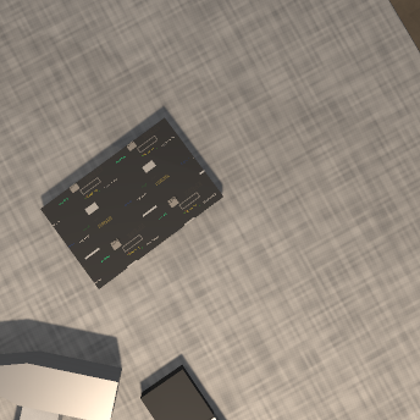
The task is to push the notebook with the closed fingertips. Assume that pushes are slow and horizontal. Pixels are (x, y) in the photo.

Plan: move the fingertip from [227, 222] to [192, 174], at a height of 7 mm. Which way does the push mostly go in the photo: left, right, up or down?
up

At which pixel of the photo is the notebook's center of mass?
[132, 203]

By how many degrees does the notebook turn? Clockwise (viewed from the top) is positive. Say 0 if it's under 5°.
-25
